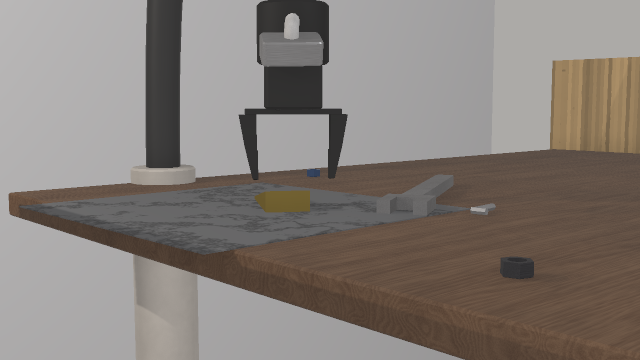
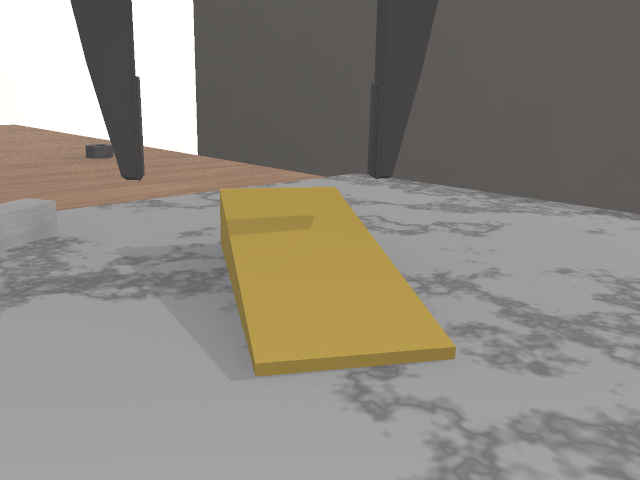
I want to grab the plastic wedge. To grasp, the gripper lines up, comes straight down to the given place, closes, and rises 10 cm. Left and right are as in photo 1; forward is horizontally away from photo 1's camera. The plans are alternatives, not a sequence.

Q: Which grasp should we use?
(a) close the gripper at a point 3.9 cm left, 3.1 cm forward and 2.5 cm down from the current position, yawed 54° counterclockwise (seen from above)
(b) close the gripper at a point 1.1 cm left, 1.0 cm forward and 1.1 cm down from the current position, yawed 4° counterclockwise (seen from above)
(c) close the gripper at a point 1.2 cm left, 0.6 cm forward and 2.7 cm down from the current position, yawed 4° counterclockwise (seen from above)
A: (c)
